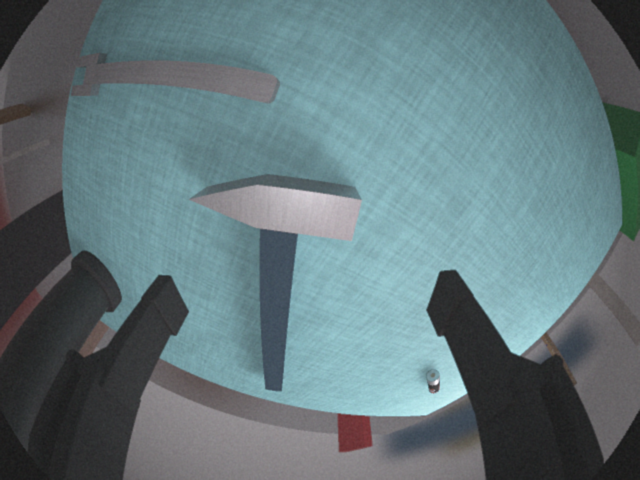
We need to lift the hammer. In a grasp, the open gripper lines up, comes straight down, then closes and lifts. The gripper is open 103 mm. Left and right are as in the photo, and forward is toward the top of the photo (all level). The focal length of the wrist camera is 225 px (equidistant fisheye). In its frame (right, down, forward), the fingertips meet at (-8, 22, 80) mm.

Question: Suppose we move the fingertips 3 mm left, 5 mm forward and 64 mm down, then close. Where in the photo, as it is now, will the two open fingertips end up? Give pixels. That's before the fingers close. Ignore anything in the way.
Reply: (222, 219) and (386, 213)

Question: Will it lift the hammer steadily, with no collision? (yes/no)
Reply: yes
